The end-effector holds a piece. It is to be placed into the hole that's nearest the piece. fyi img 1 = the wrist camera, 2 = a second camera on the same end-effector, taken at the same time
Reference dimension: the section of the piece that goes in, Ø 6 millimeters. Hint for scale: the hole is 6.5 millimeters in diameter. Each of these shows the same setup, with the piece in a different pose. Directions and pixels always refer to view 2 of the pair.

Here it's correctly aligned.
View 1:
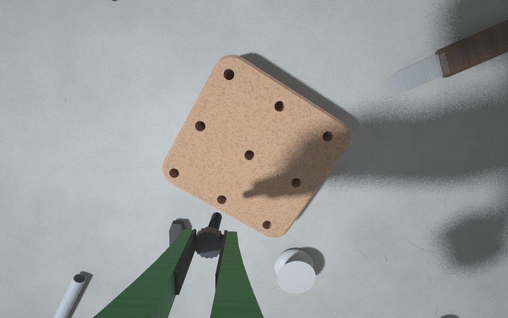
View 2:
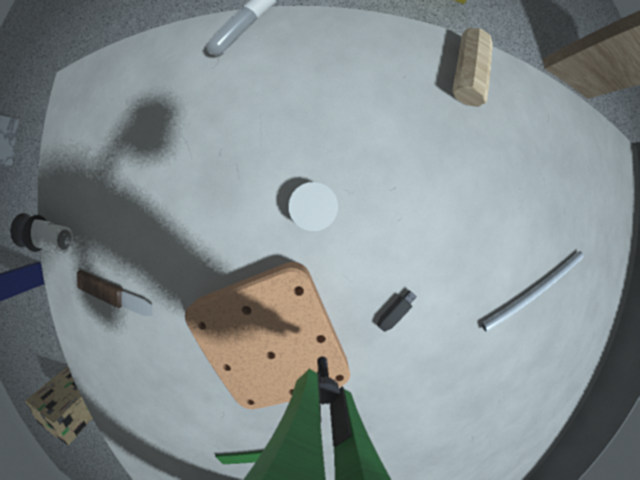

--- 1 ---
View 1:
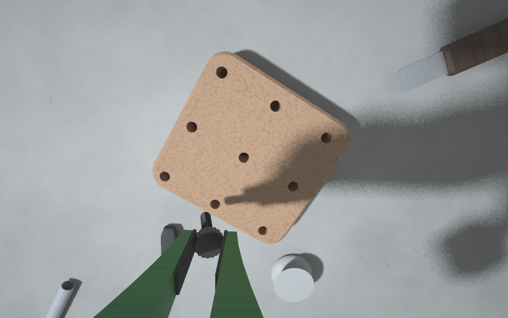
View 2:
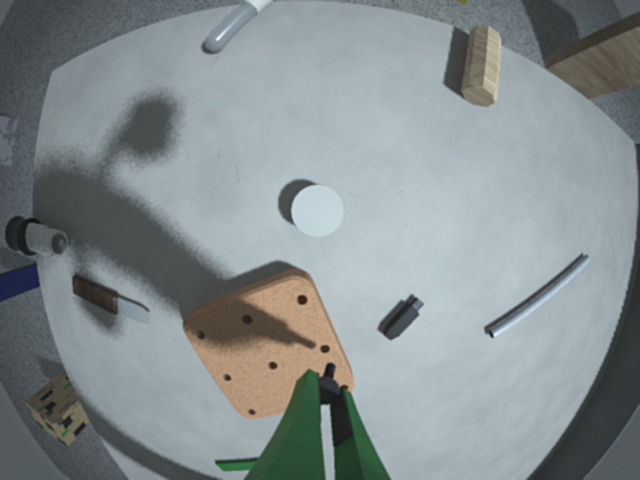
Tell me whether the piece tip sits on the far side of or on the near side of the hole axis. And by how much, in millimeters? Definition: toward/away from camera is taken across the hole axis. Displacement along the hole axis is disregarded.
far side, 2.2 mm
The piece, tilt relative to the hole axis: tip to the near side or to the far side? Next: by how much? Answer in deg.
far side, 10°
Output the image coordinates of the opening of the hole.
(324, 349)
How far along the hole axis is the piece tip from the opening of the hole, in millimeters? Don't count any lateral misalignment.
16.4 mm

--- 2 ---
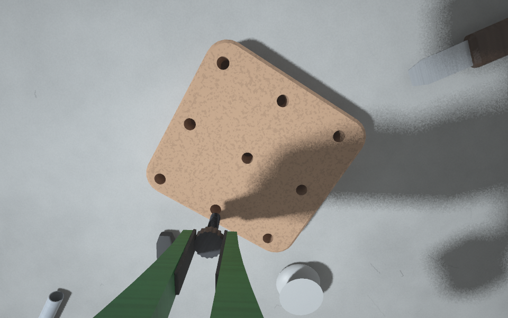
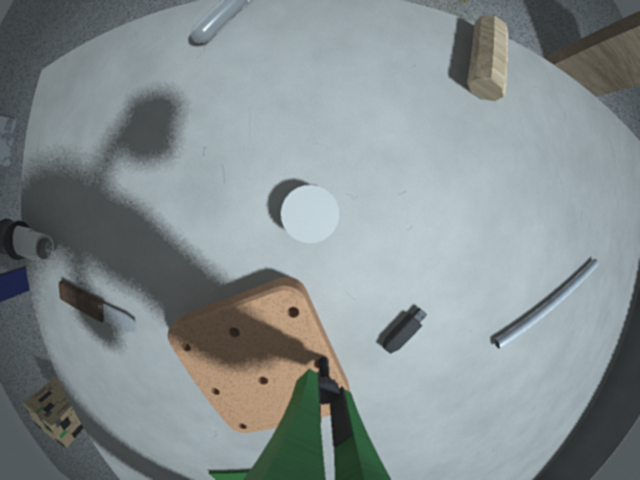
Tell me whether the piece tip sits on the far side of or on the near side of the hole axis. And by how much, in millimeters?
near side, 3.3 mm
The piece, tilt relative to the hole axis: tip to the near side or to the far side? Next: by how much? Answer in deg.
0°
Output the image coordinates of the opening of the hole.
(318, 364)
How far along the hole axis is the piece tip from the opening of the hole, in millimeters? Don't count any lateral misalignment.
1.0 mm

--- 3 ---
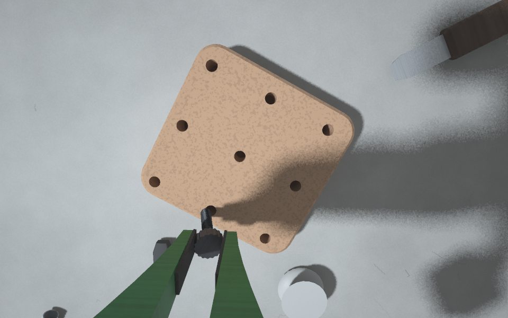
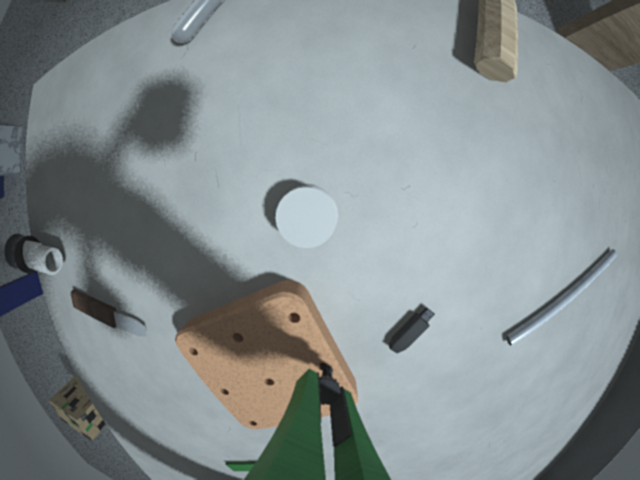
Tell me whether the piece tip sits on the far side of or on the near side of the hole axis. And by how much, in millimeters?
far side, 1.1 mm
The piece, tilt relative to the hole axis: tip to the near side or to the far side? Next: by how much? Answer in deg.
far side, 18°
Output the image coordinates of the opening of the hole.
(323, 366)
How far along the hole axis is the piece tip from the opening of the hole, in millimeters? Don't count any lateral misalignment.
1.0 mm
